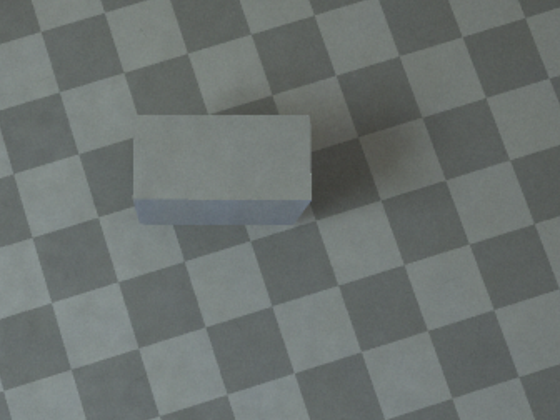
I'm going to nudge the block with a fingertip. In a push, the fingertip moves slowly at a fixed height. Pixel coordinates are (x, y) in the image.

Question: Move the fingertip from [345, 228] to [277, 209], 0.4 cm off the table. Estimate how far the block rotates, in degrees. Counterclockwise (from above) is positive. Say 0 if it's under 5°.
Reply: 0
